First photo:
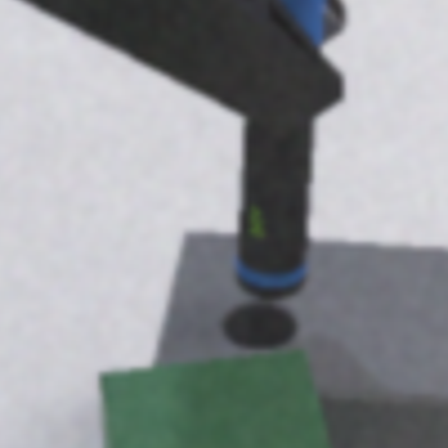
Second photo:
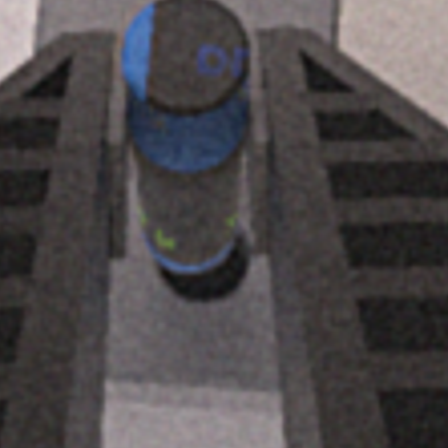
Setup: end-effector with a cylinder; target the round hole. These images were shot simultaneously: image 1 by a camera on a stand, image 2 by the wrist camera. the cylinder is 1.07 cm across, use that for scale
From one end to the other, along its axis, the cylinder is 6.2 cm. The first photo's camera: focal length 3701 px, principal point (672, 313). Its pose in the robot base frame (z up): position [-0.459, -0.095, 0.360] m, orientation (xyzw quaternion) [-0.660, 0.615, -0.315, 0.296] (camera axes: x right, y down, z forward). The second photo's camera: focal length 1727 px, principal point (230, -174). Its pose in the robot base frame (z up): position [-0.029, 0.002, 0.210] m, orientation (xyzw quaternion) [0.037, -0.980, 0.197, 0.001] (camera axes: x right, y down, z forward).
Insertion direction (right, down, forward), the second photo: [-0.02, 0.39, 0.92]
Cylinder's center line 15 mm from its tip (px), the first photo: (275, 202)
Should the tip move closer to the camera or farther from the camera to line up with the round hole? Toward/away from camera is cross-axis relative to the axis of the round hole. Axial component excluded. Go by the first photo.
Closer
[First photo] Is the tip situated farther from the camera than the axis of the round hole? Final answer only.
Yes
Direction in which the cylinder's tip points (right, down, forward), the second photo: [-0.02, 0.44, 0.90]
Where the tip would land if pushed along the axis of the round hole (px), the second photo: (189, 239)
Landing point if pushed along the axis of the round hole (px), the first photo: (271, 317)
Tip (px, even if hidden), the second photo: (189, 229)
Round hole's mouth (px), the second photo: (204, 252)
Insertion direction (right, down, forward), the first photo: [-0.05, 0.78, 0.63]
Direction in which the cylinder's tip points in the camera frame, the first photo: [-0.11, 0.77, 0.62]
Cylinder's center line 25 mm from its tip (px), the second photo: (188, 171)
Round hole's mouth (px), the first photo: (260, 325)
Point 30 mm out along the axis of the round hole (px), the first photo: (256, 166)
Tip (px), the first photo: (270, 280)
